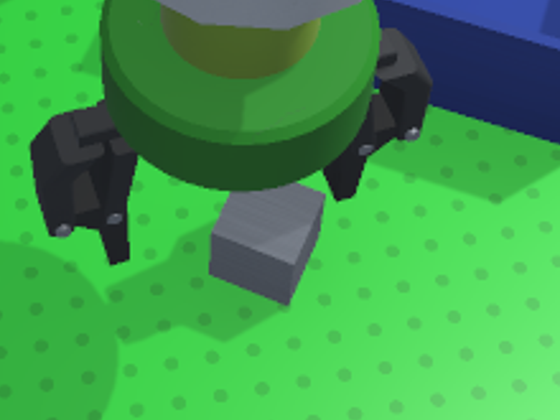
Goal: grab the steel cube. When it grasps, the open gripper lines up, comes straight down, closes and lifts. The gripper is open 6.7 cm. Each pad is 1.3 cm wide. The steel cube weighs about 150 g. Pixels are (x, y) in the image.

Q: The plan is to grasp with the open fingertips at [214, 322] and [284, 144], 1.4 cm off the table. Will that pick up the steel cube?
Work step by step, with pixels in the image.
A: Way in: clear.
The fingers overlap it by 1.2 cm from their tips.
Width at the pads: 2.6 cm
Once gripped, the pads press on it head-on.
Weight: about 150 g
Center of mass: [266, 234], 0.5 cm horizontally from the middle of where it's gripped
The pads can hold that.
Answer: Yes
